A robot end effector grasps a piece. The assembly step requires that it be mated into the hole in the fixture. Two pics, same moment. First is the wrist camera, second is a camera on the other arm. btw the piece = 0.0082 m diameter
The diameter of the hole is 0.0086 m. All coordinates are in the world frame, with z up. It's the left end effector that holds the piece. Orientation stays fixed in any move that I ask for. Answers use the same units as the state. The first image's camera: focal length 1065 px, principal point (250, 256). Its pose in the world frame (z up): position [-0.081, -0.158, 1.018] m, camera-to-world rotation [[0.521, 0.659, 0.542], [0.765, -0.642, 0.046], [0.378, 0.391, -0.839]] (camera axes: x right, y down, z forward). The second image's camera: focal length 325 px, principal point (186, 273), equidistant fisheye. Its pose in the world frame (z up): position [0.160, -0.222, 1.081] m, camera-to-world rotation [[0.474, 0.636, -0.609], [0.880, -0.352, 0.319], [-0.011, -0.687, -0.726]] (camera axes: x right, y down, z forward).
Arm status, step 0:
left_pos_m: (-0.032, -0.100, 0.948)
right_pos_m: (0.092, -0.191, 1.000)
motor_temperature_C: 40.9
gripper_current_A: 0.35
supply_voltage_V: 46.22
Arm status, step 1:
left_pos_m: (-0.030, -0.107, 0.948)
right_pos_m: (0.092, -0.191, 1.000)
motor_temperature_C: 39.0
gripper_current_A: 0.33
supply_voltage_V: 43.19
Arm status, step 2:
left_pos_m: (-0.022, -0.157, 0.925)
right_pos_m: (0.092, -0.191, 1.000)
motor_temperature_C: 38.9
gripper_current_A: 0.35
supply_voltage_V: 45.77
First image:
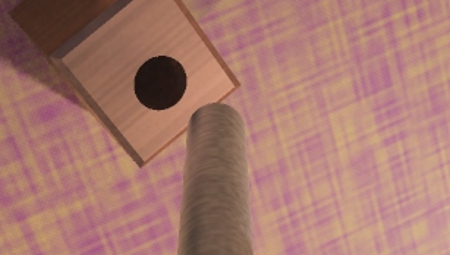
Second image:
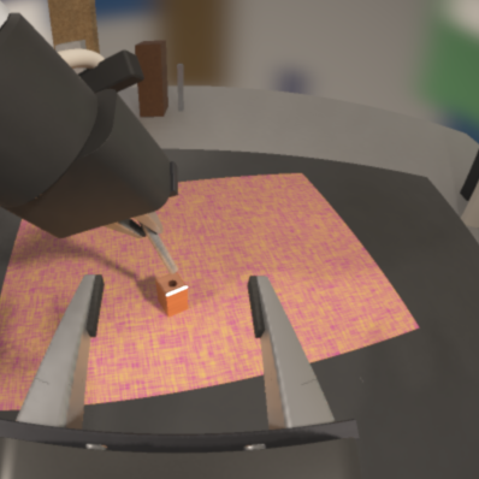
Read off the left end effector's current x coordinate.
-0.022 m
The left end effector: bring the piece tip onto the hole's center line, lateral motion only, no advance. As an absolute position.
(-0.025, -0.158, 0.925)
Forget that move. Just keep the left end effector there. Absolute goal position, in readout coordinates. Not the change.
(-0.022, -0.157, 0.925)
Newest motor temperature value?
38.9 C
